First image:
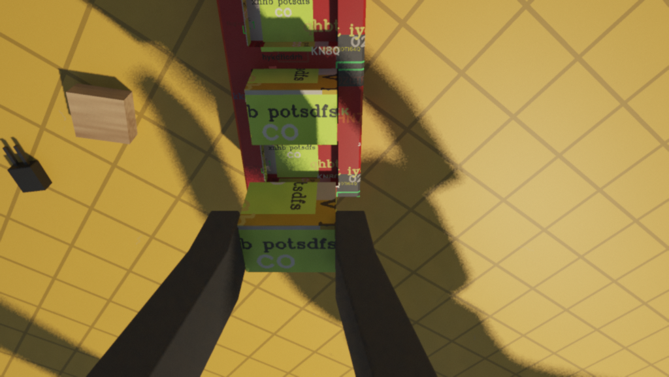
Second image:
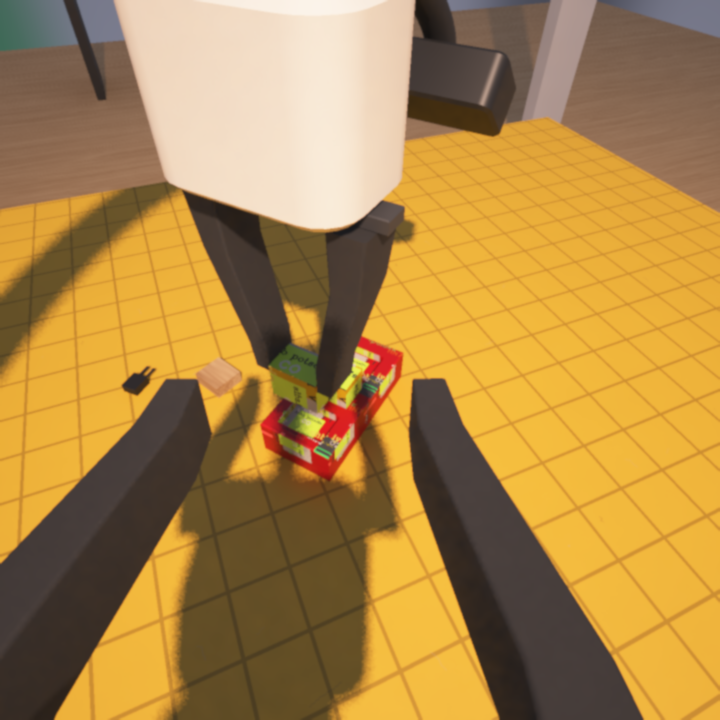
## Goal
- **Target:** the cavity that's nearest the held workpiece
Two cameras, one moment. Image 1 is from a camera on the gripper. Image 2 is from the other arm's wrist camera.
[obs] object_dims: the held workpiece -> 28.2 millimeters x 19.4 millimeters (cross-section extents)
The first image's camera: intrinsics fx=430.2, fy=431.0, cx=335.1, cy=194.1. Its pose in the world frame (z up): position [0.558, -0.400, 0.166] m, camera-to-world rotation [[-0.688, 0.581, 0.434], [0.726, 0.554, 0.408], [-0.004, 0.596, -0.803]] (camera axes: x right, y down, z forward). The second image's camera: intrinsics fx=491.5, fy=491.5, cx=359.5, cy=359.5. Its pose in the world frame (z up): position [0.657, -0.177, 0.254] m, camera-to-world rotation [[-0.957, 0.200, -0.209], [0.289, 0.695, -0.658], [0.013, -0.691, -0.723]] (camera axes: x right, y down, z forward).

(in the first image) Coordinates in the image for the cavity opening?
(300, 164)

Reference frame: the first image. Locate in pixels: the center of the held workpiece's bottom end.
(294, 205)

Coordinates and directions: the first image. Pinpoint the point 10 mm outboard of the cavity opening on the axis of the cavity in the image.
(298, 179)

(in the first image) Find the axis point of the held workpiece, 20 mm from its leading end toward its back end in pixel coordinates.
(289, 246)

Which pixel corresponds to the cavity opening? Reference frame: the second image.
(309, 419)

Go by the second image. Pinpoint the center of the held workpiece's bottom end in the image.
(305, 391)

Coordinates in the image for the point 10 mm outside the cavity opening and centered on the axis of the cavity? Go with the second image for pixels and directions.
(307, 408)

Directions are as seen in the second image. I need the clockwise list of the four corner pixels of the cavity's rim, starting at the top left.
(298, 397), (340, 417), (320, 443), (277, 421)

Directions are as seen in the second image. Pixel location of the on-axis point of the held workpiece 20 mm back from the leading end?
(302, 365)

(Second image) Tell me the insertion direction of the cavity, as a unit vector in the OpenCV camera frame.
[-0.01, 0.69, 0.72]

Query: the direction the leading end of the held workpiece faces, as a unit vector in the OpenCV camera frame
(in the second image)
[-0.01, 0.69, 0.72]

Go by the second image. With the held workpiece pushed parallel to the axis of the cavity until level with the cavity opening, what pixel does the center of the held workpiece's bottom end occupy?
(308, 419)

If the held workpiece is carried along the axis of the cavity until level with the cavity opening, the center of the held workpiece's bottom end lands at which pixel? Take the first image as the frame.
(299, 164)

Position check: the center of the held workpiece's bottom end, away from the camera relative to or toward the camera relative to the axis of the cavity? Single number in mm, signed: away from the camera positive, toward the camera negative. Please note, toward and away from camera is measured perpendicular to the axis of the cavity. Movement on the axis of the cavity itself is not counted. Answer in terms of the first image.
0.3

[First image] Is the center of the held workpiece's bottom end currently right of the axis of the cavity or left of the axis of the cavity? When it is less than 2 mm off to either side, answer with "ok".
ok

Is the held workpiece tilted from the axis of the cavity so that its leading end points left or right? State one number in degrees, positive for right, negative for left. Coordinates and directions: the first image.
0
